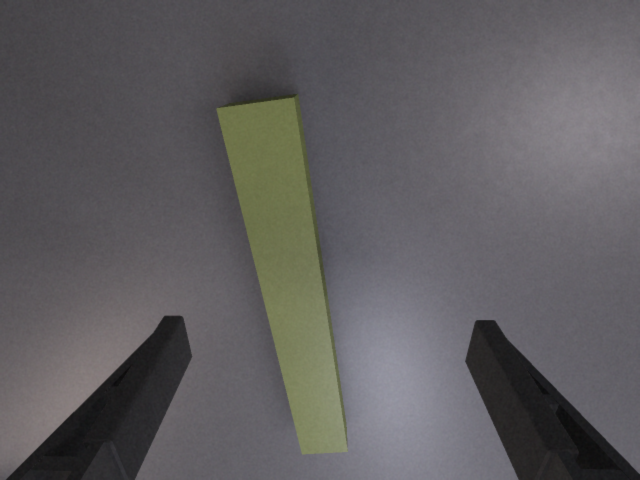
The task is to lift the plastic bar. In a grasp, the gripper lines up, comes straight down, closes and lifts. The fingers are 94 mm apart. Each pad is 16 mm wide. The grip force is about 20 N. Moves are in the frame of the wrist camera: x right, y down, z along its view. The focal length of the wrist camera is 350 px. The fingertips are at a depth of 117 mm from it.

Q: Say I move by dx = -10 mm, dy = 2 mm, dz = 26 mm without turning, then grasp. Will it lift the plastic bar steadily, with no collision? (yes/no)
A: no

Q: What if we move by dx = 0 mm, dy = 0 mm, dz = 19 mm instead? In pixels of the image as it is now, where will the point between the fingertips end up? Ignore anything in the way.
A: [326, 325]

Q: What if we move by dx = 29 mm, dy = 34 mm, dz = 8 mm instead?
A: [407, 427]

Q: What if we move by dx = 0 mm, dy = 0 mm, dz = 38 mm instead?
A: [325, 315]

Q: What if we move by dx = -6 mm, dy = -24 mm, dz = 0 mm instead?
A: [310, 267]

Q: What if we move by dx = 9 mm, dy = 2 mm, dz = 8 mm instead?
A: [350, 337]

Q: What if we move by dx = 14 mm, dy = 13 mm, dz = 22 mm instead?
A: [362, 355]

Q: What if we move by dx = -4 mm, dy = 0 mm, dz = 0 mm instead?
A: [316, 339]
